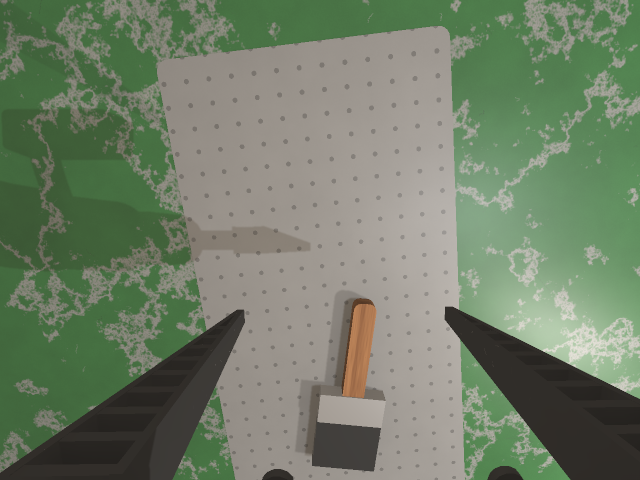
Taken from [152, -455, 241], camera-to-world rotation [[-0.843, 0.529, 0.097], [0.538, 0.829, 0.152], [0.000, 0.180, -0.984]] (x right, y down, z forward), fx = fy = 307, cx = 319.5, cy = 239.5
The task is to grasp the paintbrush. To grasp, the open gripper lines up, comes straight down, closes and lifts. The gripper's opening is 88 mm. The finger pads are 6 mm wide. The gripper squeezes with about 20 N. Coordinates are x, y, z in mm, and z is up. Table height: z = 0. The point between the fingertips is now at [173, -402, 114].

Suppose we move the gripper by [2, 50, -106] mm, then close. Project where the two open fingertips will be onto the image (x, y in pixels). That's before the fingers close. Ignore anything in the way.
[310, 309] and [419, 308]

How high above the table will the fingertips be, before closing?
7 mm

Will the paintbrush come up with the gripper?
Yes
